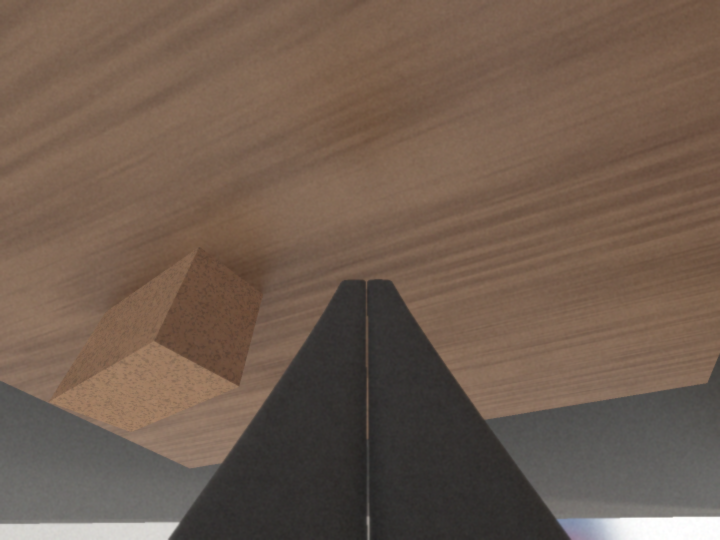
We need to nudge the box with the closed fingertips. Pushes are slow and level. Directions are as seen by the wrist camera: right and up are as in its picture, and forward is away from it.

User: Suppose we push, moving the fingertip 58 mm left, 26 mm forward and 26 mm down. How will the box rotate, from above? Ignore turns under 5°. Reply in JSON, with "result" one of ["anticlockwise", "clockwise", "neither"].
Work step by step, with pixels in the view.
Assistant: The push goes from [366, 288] to [185, 365].
In the view, it goes mostly left.
The center of mass is at [163, 344]. Projected to the push's height, it's at [146, 381].
The push's line passes through the center of mass.
Pushing left, through the center of mass, slides it with almost no turn.
Answer: {"result": "neither"}
